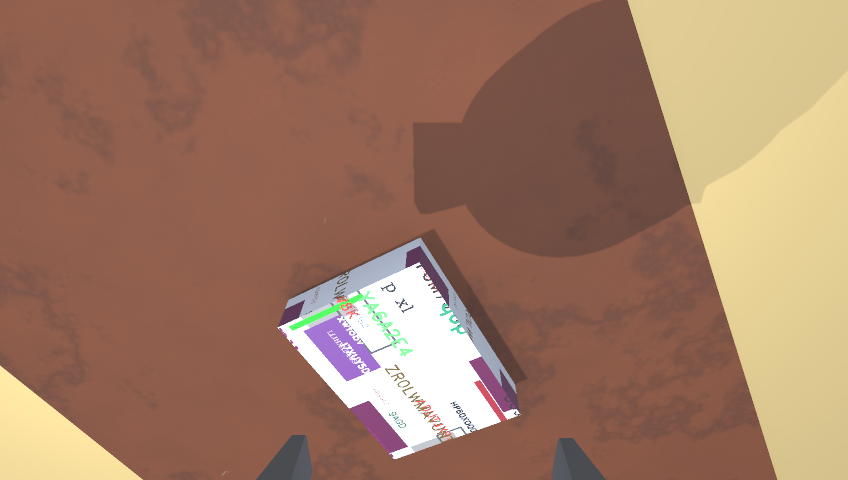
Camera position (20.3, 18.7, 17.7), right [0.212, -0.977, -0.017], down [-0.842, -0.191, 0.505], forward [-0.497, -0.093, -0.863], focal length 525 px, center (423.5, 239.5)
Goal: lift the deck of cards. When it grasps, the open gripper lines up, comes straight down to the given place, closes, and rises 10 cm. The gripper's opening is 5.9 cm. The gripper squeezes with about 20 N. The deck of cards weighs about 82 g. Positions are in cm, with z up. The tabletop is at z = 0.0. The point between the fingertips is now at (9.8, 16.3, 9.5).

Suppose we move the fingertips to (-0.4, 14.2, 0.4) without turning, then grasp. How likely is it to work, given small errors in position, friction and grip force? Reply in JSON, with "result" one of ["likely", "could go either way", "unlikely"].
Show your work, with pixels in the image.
Open fingertips: (369, 434) and (489, 435)
Their height above the table: 0.4 cm
Way in: clear.
The fingers overlap it by 1.4 cm from their tips.
They meet a corner or a slope.
That's too steep for friction to hold.
Answer: {"result": "unlikely"}

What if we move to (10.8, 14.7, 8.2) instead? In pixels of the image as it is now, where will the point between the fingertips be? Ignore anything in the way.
(503, 394)

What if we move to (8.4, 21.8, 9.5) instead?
(200, 453)
